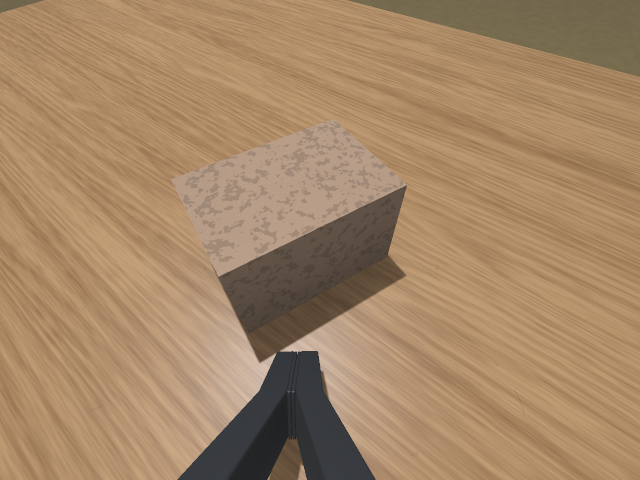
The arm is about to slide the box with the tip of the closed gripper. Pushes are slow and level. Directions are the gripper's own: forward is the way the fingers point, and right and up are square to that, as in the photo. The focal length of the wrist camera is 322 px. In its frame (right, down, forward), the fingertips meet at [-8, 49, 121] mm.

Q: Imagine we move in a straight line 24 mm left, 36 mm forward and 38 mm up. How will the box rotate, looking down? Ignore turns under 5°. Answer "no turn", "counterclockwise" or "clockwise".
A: clockwise
